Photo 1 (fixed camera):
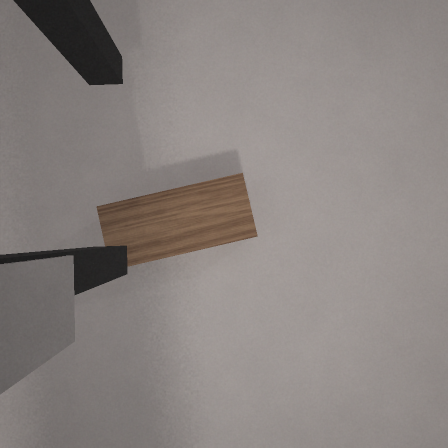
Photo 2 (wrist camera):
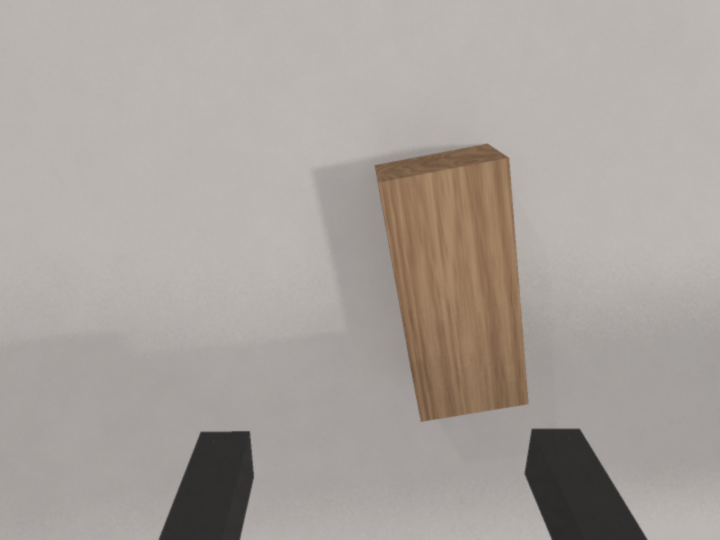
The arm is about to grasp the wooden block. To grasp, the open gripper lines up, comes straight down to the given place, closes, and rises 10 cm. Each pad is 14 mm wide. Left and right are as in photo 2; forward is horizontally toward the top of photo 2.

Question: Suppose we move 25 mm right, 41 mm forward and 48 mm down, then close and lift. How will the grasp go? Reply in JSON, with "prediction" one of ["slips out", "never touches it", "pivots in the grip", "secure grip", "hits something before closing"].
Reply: {"prediction": "secure grip"}
